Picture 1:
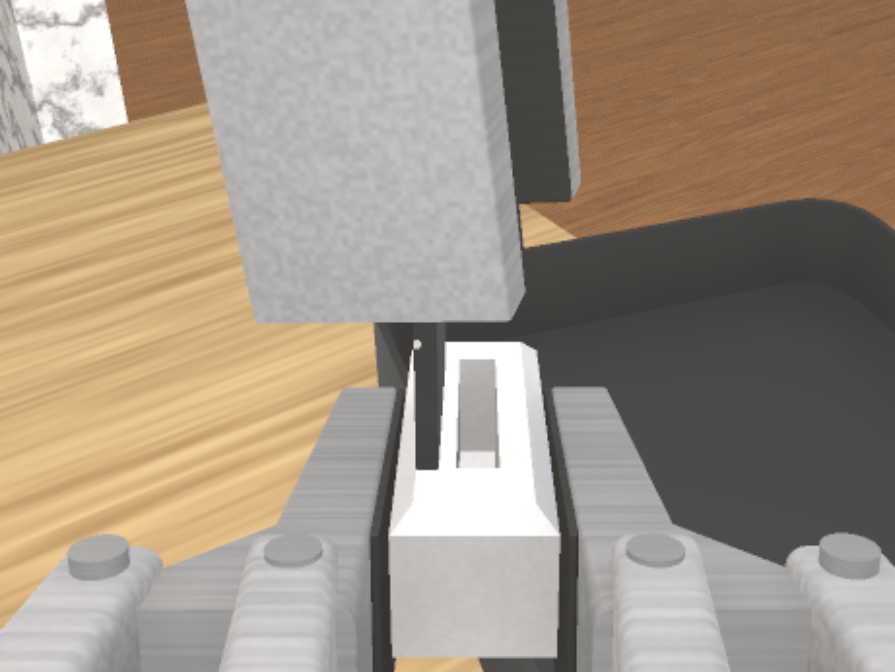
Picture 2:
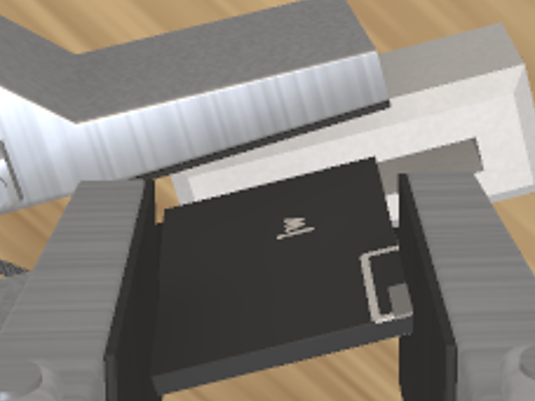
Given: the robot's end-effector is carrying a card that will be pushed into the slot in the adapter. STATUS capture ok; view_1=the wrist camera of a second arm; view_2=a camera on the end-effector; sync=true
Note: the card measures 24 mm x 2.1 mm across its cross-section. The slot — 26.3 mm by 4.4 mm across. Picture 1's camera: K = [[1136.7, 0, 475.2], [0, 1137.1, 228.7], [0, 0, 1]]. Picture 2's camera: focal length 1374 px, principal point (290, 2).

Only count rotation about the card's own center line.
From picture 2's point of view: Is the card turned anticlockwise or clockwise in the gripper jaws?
anticlockwise

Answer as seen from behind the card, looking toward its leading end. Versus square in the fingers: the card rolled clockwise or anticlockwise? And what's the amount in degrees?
anticlockwise, 13 deg

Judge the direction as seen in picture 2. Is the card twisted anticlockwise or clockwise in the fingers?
anticlockwise
